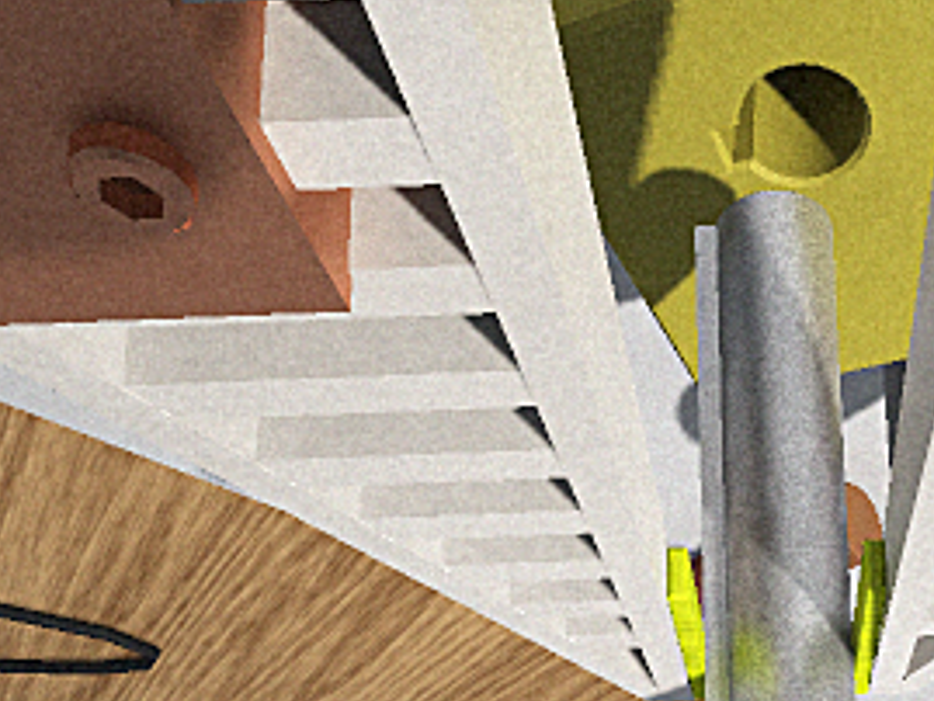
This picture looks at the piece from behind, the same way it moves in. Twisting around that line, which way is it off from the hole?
Clockwise.

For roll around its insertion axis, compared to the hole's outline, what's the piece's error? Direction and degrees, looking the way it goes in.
Clockwise 18°

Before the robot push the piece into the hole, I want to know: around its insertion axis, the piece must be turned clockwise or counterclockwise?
Counterclockwise

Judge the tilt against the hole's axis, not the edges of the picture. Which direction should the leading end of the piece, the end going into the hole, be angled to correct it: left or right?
right

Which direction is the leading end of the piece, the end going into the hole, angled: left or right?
left

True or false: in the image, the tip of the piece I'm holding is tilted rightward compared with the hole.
False

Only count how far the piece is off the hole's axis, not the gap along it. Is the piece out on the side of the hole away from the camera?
Yes

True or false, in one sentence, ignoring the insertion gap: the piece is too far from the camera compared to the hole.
True, it is too far from the camera.

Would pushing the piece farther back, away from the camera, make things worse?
Yes

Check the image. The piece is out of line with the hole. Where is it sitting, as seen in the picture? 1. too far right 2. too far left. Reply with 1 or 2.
2

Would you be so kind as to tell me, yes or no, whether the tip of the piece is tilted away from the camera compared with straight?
No

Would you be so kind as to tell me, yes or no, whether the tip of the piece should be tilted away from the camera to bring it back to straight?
Yes
